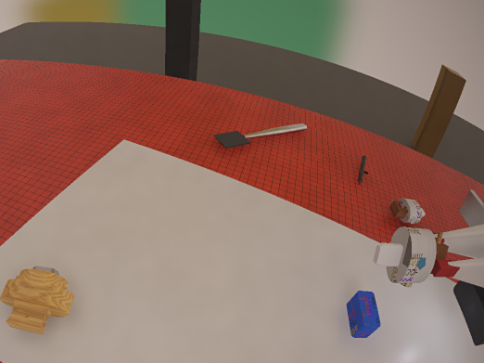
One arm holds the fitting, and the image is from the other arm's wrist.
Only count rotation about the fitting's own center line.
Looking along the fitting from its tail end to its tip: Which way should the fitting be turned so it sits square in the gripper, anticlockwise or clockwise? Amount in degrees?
27° anticlockwise

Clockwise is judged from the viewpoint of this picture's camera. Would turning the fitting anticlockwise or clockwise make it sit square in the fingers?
Clockwise

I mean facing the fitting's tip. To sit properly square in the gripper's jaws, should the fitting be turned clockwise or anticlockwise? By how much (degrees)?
27° clockwise
